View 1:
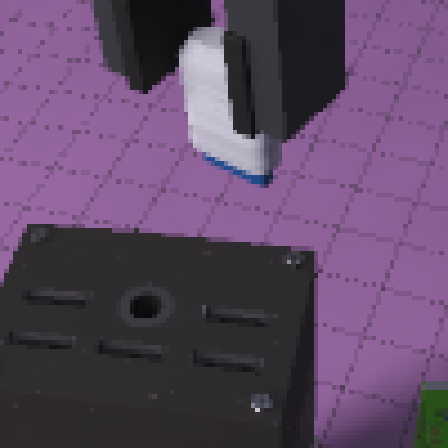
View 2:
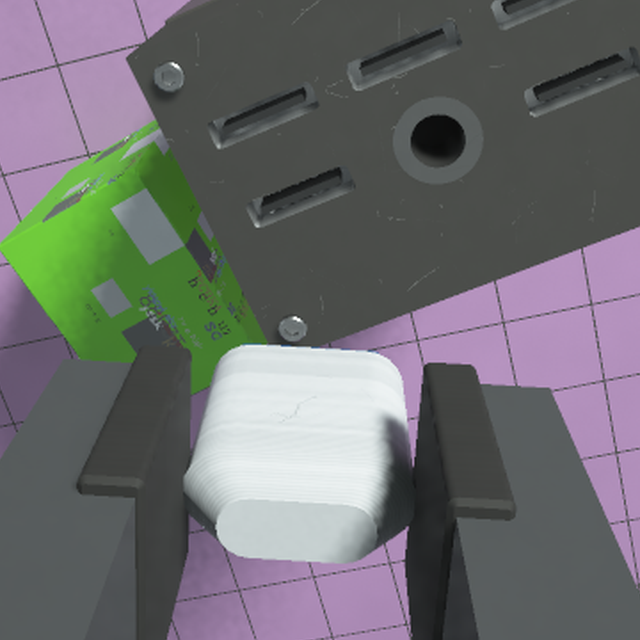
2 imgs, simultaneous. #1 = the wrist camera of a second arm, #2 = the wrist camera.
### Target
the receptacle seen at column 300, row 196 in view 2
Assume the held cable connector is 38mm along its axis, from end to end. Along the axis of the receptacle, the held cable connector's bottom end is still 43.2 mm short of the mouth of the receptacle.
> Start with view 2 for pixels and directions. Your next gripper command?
Swing the held cable connector's tail end 3 degrees away from the camera, pivoting on its tip. Twist it 27 degrees counterclockwise, as seen from its tail end. Move the held cable connector 4.8 mm left and 8.2 mm toward the camera. Then guide it straight in.
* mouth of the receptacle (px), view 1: (238, 316)
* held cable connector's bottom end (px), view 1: (238, 169)
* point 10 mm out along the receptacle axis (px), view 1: (236, 291)
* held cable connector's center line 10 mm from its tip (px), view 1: (235, 138)
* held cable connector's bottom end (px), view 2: (309, 362)
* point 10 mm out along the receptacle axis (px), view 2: (296, 216)
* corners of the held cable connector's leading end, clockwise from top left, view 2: (240, 342), (380, 350), (377, 381), (239, 373)
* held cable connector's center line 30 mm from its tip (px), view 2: (300, 484)
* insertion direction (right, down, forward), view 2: [0.04, -0.36, 0.93]
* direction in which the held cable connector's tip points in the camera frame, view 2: [0.02, -0.32, 0.95]
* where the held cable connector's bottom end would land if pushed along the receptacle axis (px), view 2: (321, 245)
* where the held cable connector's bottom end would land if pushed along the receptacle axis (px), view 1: (245, 290)
